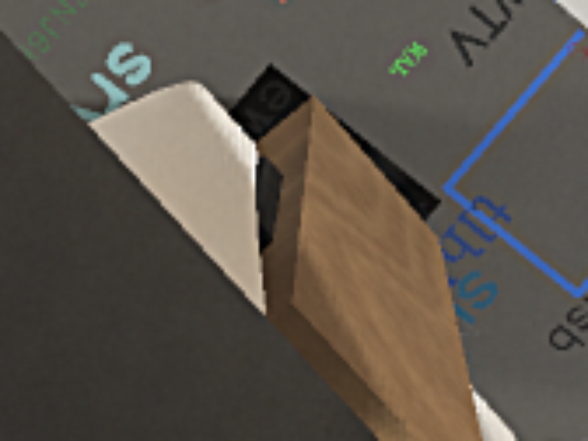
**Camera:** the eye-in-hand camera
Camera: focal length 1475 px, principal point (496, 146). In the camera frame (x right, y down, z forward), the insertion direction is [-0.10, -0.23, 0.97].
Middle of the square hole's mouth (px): (286, 216)
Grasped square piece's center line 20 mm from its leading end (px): (294, 317)
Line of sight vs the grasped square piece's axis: 16 degrees
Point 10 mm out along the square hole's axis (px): (281, 255)
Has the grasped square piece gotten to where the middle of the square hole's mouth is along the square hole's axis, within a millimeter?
Yes
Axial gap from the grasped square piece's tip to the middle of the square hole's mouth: 0.1 mm
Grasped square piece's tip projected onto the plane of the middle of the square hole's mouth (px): (303, 228)
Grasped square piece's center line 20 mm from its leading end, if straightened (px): (294, 317)
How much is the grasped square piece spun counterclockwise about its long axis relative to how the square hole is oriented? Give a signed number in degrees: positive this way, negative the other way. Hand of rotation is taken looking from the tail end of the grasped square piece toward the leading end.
-10
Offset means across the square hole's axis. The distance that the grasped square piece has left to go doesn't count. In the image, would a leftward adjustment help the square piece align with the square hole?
Yes
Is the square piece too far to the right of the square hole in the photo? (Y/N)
Y
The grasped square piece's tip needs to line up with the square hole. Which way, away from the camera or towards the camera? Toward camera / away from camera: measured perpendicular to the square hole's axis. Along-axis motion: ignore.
Towards
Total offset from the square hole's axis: 1.6 mm
